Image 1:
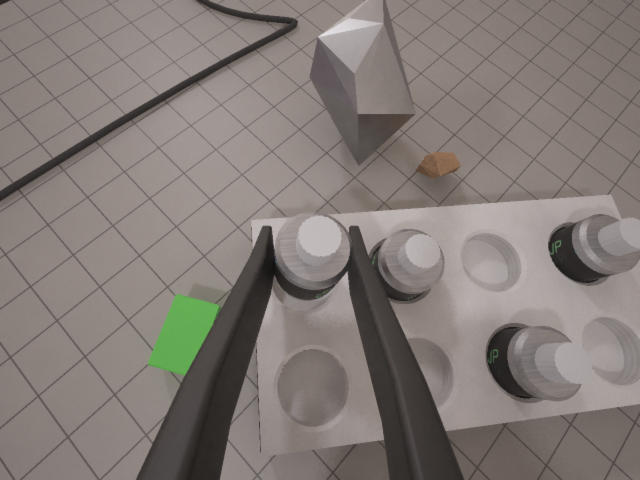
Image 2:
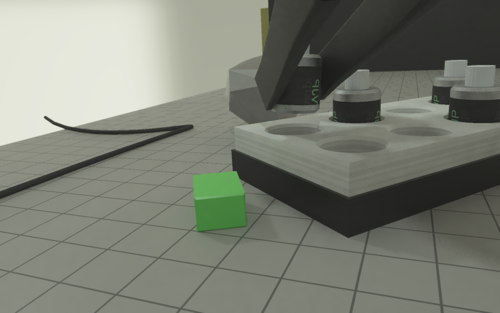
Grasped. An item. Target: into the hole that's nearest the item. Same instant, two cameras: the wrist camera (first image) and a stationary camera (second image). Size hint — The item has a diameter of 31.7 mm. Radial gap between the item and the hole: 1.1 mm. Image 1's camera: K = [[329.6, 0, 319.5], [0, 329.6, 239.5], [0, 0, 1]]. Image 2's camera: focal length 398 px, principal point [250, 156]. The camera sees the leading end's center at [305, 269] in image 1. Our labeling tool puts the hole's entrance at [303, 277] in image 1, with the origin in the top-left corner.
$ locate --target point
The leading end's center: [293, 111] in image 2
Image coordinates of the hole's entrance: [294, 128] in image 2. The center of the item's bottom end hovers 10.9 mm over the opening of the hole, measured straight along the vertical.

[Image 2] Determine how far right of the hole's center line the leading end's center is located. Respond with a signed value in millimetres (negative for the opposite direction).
0.0
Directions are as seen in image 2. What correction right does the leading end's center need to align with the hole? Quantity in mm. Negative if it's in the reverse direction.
0.0
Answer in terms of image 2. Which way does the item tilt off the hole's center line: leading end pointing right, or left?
Left
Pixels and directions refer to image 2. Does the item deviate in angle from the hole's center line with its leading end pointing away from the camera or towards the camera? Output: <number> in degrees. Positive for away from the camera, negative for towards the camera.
-3
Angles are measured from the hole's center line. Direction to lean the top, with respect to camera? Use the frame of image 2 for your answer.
Toward the camera.
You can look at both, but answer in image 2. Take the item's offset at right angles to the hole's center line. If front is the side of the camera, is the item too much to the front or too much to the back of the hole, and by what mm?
Too much to the back, 1.9 mm.
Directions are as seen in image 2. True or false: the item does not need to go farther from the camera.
True
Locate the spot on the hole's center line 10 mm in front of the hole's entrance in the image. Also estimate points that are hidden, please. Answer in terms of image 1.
[303, 272]
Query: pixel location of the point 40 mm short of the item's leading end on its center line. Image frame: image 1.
[317, 241]
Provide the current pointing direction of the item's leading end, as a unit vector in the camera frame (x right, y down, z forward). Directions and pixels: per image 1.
[-0.15, 0.34, 0.93]
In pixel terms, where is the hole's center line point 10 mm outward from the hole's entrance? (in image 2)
[293, 113]
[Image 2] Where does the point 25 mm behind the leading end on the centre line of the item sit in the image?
[295, 70]
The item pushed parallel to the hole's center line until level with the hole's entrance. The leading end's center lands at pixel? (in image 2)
[294, 128]
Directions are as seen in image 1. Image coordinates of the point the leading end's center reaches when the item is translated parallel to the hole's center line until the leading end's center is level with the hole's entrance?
[305, 274]
